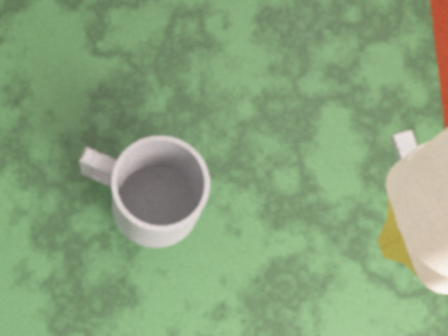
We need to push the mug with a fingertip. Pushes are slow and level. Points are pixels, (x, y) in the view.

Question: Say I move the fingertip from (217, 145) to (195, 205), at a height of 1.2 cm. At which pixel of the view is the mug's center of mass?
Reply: (150, 192)

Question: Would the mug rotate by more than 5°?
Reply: Yes.
